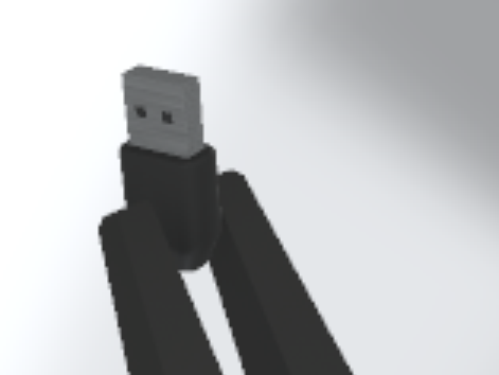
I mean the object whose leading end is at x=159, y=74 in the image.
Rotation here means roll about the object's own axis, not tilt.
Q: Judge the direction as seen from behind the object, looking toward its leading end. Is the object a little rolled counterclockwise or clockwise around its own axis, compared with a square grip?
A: clockwise
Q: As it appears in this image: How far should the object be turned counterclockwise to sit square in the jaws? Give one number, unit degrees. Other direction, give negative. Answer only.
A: -18.4
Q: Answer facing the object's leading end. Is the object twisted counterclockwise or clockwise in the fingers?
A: counterclockwise
